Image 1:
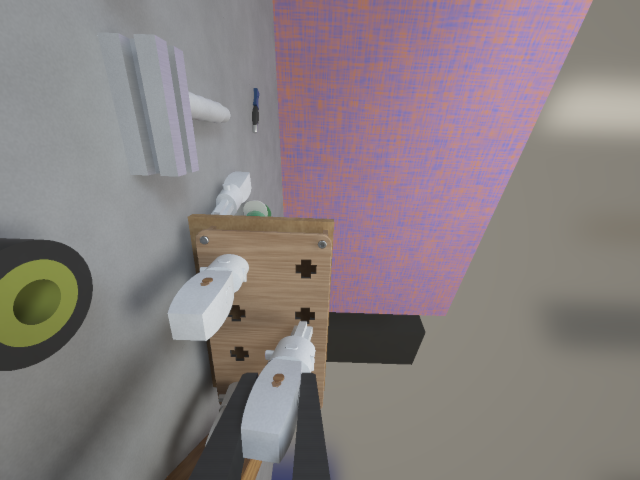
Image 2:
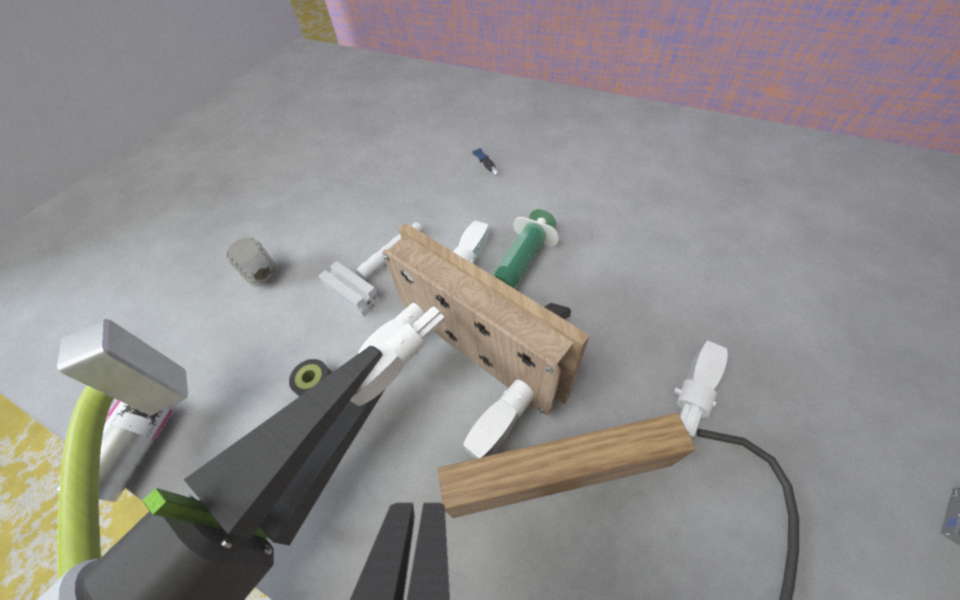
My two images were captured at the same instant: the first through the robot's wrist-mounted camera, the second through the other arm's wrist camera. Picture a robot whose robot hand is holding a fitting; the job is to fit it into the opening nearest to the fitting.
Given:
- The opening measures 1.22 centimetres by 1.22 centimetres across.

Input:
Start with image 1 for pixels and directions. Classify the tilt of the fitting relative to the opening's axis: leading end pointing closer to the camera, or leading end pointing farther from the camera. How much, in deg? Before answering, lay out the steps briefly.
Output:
Leading end at (303, 329)
50 mm back along its center line: (278, 397)
If it were straight, that would be at (295, 410)
The difference has a component of 9.7 px closer to the camera
At about 1.7 px/mm, that's 9.7 / 1.7 = 5.7 mm
Its rear end leans asin(5.7 / 50) = 7° that way, so its leading end points farther from the camera
=> farther, 7°

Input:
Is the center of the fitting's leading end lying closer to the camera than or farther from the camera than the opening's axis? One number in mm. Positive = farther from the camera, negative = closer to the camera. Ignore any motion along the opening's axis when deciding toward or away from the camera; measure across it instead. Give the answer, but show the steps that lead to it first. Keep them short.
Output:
Image 1: leading end at (303, 329), opening at (305, 315)
Image 2: leading end at (439, 313), opening at (442, 301)
Let g be the gap along the axis, d the offset away from image 1's camera, and s the offset to the right in image 1
s ≈ -0.1 mm
In image 1 it looks 7.7 mm out along the axis: 0.61 g + 0.8 d = 7.7
In image 2 it looks 6.3 mm out along the axis: 0.94 g - 0.15 d - 0.3 s = 6.3
Solving: g = 7.3 mm, d = 4.0 mm
=> 4.0

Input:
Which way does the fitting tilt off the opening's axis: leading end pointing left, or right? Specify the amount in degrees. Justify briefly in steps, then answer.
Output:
Leading end at (303, 329)
50 mm back along its center line: (278, 397)
If it were straight, that would be at (295, 410)
The difference has a component of 18.3 px left
At about 2.41 px/mm, that's 18.3 / 2.41 = 7.6 mm
Its rear end leans asin(7.6 / 50) = 9° that way, so its leading end points right
=> right, 9°

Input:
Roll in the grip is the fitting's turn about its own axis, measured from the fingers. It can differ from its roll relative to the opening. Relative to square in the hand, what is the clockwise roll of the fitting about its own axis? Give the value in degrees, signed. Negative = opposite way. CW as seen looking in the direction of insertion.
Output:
1

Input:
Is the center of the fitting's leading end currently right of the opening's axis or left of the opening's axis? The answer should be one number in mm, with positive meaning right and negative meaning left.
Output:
-0.1
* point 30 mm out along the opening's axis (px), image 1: (301, 352)
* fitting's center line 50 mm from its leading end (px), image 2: (376, 370)
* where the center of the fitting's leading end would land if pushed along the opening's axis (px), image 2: (447, 305)
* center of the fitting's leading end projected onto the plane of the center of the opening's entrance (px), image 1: (304, 321)

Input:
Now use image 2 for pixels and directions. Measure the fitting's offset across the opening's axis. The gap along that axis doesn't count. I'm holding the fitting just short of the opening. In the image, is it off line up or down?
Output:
down

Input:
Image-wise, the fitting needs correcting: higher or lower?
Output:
Higher
